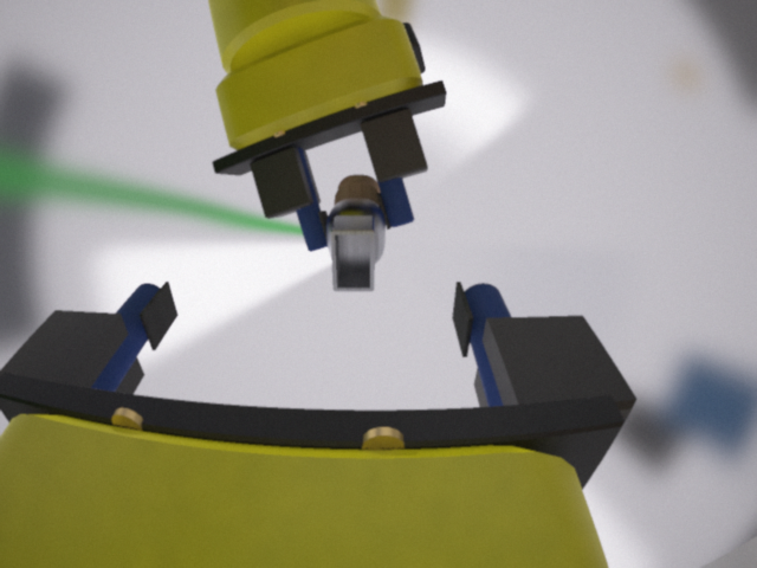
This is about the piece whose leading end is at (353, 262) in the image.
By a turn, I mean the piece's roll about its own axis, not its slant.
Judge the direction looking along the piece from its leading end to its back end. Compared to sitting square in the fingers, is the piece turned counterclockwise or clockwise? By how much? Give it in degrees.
18.5 deg clockwise
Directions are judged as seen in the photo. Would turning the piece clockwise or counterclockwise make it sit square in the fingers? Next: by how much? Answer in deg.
18.5 deg counterclockwise
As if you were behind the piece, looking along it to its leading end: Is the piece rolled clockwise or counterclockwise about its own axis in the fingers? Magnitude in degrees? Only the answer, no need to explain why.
18.5 deg counterclockwise
